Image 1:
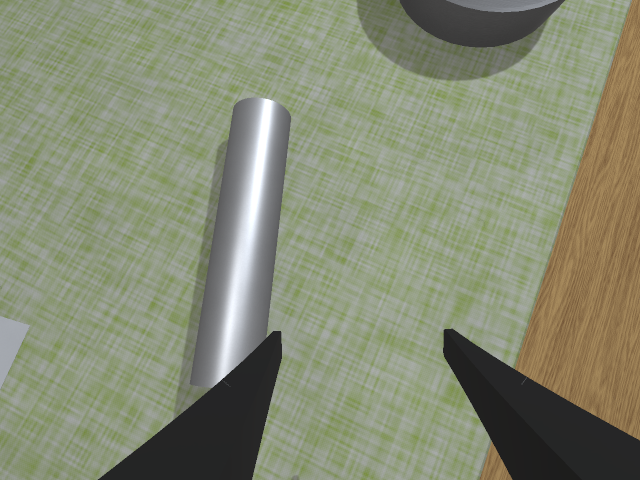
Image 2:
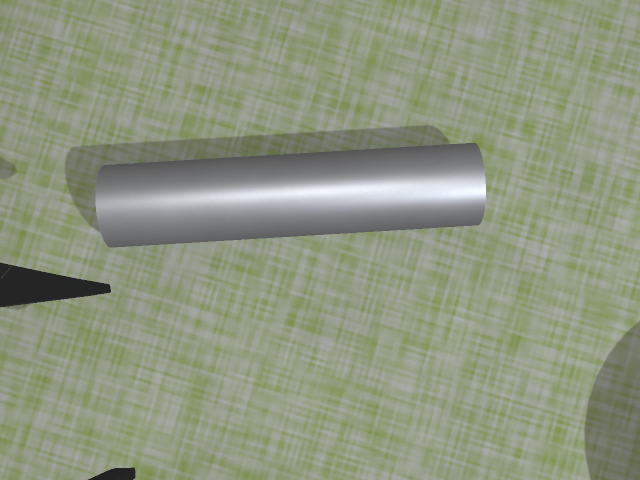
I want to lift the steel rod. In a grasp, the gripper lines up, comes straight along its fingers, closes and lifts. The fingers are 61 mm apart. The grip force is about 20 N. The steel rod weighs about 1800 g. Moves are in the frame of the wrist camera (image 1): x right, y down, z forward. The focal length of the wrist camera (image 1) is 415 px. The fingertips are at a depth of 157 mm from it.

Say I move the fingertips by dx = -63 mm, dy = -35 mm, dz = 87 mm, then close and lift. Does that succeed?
No

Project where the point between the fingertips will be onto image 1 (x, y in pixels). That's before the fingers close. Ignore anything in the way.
(239, 246)

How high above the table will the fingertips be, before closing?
40 mm
